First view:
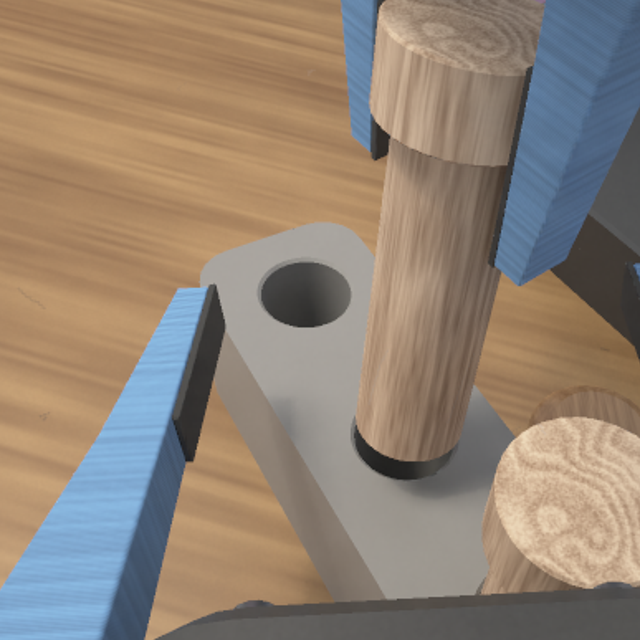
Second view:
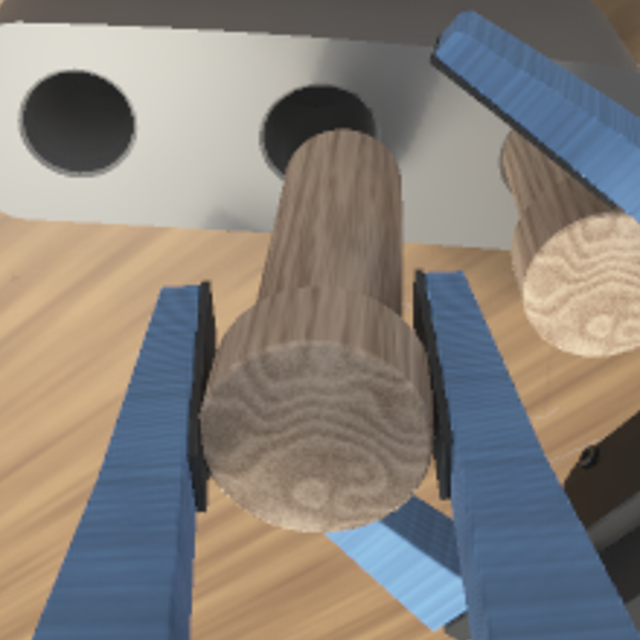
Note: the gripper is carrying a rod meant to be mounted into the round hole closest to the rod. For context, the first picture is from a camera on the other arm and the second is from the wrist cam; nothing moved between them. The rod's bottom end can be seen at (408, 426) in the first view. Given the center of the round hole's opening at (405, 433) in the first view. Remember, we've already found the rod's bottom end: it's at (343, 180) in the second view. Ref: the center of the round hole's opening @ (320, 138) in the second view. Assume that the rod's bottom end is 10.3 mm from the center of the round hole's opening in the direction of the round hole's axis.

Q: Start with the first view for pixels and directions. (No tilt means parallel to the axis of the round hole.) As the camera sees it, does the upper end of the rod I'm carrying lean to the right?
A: Yes
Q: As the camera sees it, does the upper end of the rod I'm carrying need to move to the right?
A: No
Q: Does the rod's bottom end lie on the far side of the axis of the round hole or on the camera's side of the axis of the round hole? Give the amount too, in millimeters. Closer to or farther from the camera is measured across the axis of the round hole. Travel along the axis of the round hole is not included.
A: camera's side, 5.1 mm
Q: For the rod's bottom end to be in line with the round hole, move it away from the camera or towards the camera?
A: away
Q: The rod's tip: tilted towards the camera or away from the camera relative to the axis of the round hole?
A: towards
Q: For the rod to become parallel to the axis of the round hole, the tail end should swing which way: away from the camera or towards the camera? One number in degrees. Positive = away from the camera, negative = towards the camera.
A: -7
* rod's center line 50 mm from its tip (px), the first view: (447, 214)
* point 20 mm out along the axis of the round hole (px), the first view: (413, 375)
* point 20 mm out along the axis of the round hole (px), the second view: (321, 191)
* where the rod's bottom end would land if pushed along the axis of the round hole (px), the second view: (342, 153)
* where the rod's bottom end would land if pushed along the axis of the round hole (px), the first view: (404, 455)
